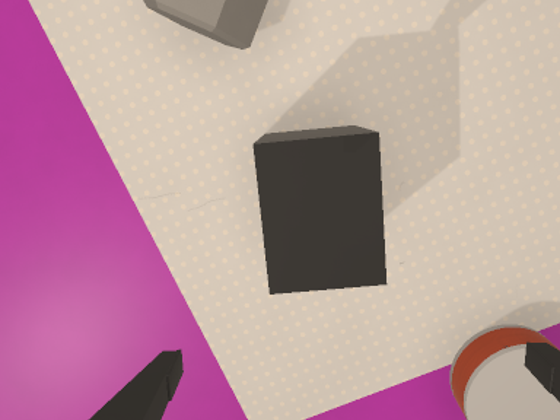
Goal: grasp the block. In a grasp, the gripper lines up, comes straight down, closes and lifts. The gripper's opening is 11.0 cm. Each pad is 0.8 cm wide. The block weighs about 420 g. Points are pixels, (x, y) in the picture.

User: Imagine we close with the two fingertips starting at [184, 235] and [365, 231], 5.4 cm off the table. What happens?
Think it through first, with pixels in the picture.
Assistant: Way in: a finger hits the block at [379, 244].
Answer: A finger hits the block on the way in.
